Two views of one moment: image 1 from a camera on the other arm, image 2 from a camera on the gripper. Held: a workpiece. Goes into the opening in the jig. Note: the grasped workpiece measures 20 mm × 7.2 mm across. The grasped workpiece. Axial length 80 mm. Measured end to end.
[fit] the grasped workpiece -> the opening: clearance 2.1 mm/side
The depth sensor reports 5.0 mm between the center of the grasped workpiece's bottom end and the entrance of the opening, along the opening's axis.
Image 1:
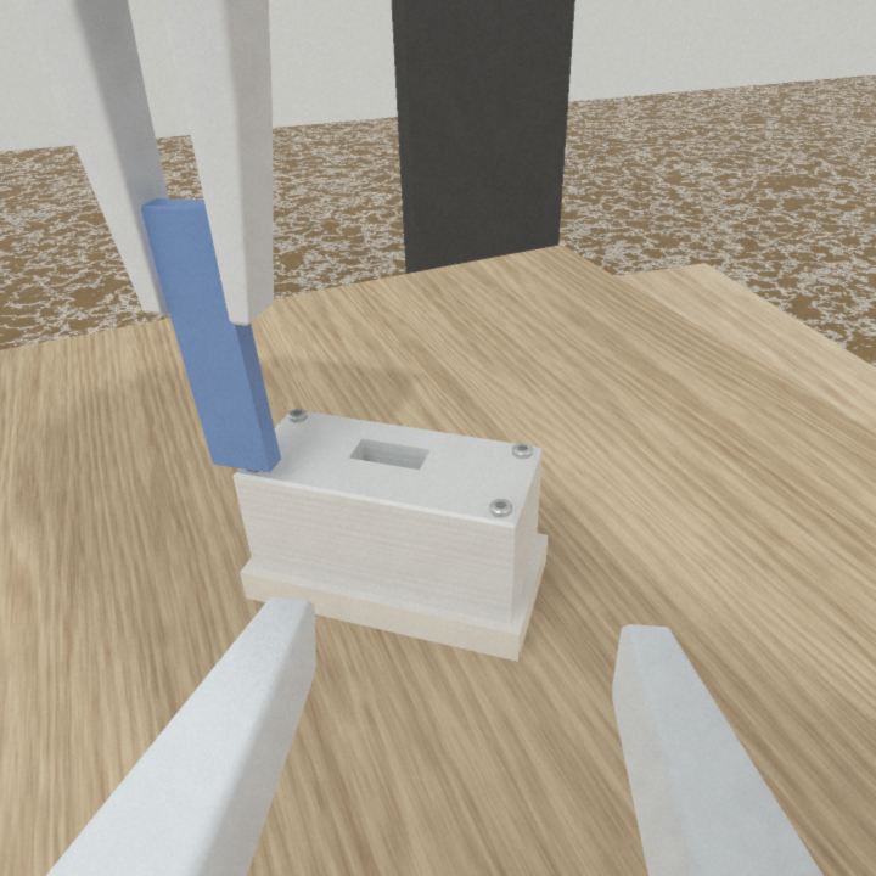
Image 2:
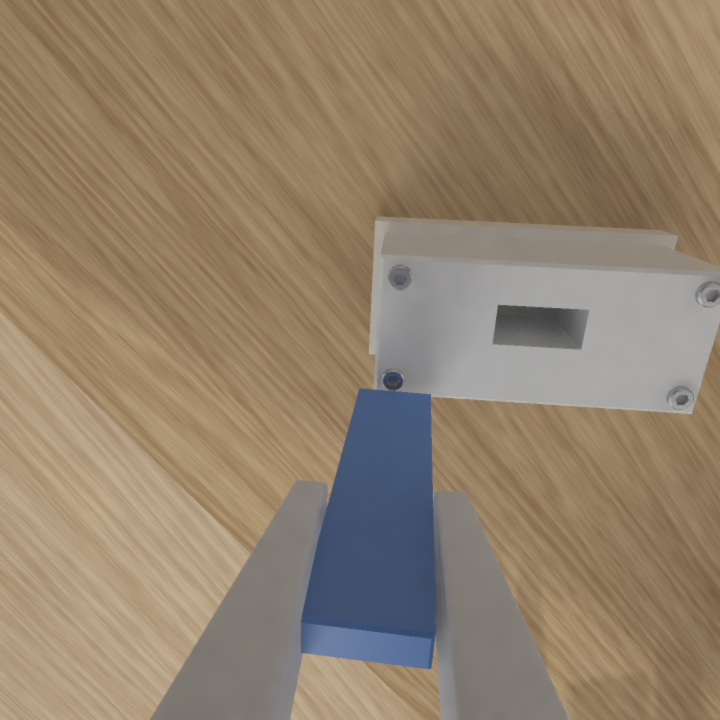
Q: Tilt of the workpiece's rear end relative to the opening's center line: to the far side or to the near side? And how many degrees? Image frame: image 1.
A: Far side, 1.0°

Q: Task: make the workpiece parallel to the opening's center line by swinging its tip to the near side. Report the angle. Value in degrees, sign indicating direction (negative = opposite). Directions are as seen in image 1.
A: -1.0

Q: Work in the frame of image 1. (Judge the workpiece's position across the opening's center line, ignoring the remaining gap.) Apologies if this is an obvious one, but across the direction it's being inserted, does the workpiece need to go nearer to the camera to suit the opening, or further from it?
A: further

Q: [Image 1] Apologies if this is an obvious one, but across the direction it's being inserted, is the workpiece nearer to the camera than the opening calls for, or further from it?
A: nearer

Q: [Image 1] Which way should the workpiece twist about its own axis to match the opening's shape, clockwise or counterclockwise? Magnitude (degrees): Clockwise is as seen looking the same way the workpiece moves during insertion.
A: 0.0°

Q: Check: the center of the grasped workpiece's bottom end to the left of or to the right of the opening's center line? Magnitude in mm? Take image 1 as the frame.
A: Left, 44.4 mm
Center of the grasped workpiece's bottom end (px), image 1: x=247, y=463
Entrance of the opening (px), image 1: x=389, y=453
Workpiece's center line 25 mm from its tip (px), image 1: x=229, y=393
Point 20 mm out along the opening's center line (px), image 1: x=385, y=401
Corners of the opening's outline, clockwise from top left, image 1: x=362, y=438, x=430, y=449, x=419, y=470, x=348, y=457
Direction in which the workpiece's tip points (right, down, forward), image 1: [0.07, 0.83, 0.56]
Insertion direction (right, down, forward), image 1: [0.03, 0.82, 0.57]
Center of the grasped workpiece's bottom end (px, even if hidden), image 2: x=394, y=401
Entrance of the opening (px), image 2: x=540, y=327
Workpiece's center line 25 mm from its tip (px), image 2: x=388, y=447
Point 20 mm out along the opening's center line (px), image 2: x=560, y=353
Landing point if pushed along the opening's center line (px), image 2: x=394, y=394
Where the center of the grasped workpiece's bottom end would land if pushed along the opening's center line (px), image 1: x=250, y=476
